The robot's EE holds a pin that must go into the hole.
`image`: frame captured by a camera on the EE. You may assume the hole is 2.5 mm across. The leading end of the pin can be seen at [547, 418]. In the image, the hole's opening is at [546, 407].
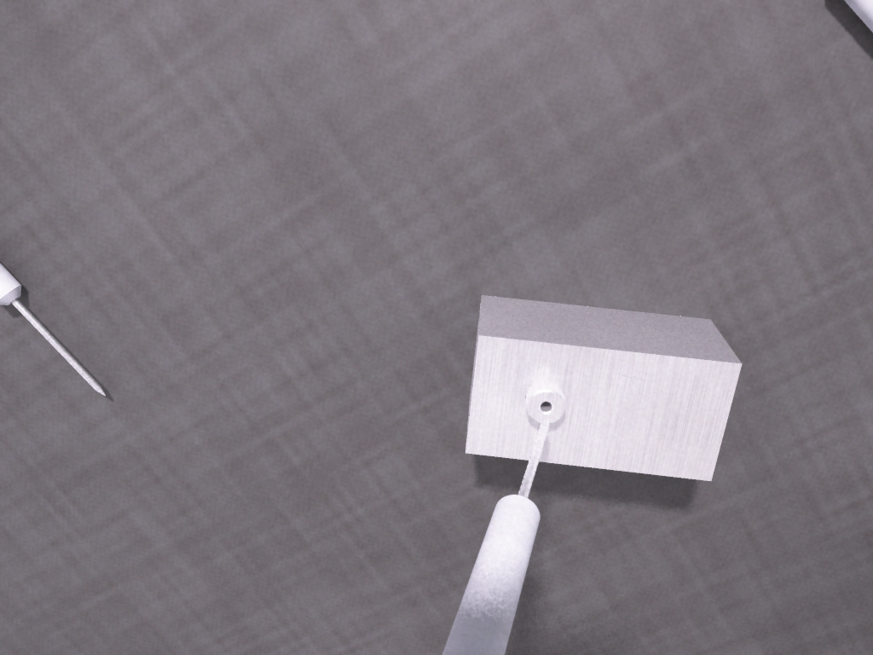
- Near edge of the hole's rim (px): [545, 402]
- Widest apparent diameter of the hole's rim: 12 px
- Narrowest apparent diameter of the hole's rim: 10 px
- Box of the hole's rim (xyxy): [540, 402, 552, 412]
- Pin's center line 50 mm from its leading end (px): [499, 570]
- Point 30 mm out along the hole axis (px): [555, 486]
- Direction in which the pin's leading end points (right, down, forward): [0.27, -0.36, 0.89]
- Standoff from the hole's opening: 4.0 mm
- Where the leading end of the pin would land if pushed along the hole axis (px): [546, 409]
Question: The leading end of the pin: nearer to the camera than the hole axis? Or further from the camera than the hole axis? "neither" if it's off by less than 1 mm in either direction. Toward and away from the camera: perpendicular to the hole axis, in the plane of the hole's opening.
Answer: neither
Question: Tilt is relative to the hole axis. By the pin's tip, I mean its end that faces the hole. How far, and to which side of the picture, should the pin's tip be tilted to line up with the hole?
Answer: 11° to the left
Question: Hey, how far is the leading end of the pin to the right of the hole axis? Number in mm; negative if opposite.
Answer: -0.1
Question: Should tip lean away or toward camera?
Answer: toward
